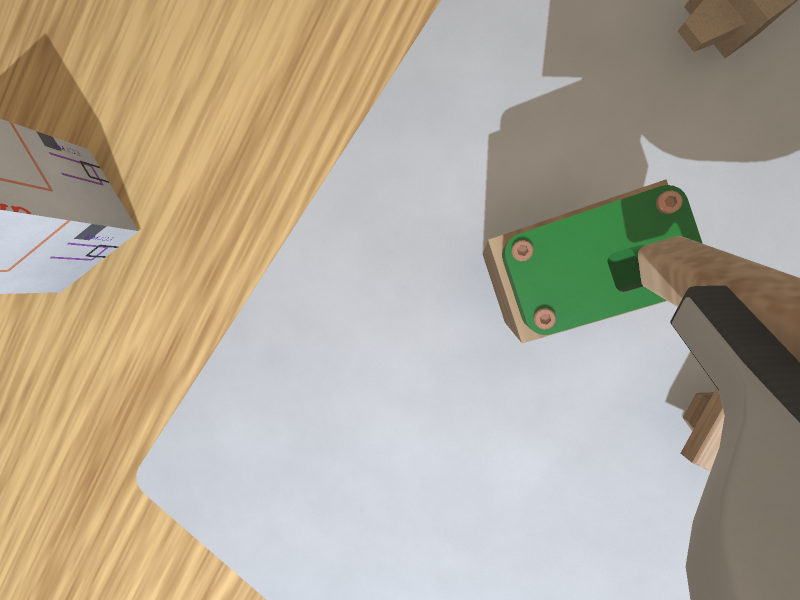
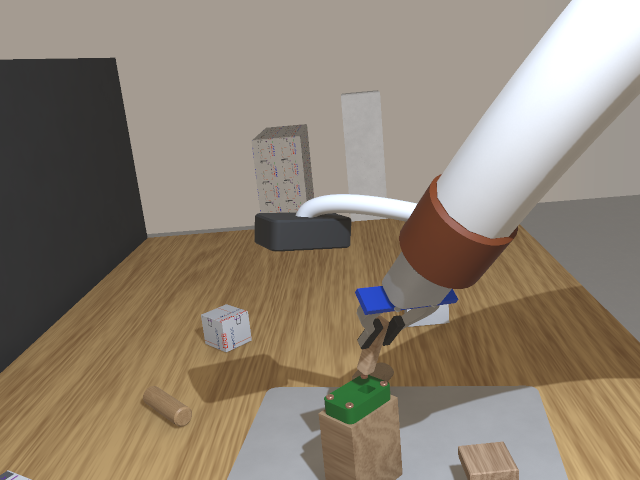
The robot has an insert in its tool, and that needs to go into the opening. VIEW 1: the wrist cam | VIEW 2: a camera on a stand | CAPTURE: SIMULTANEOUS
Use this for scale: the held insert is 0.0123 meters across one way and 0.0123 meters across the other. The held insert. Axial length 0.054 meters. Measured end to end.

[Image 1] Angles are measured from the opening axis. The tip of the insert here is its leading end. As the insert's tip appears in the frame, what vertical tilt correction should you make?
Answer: Tip tilted down
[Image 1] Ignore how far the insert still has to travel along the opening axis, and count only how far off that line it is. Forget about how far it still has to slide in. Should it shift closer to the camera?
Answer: Yes
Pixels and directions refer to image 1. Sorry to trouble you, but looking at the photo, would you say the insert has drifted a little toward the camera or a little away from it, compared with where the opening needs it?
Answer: away
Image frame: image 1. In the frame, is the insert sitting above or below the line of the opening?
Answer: Above
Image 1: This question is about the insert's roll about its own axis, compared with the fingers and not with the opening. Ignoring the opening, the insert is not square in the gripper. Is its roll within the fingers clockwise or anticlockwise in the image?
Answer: Anticlockwise
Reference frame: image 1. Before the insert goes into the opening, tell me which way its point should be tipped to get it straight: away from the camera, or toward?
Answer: Away
